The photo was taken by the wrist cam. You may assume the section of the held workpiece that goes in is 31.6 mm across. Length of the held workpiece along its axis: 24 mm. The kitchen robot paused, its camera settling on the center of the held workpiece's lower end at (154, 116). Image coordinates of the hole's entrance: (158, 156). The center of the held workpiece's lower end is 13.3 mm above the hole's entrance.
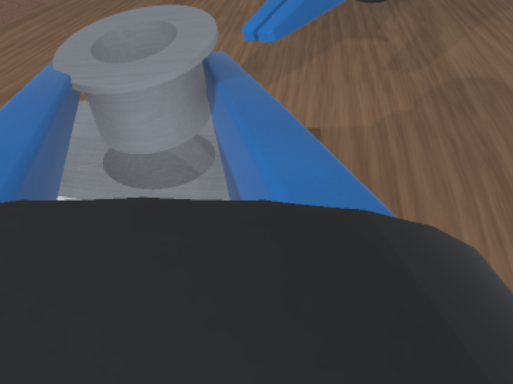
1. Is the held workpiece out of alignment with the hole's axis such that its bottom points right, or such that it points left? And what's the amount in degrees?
right, 8°
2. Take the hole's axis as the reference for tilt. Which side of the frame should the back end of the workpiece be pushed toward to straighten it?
Right
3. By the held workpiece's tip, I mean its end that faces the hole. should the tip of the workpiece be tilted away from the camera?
no
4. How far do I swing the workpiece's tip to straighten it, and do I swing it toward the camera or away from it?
7°, toward the camera
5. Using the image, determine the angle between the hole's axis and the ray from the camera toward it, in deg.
57°
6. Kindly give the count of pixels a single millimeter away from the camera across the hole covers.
1.8
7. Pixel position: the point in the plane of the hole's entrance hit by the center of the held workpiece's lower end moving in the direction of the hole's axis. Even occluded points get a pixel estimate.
(158, 156)
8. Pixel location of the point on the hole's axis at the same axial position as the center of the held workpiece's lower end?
(154, 116)
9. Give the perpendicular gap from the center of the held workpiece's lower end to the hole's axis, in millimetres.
0 mm
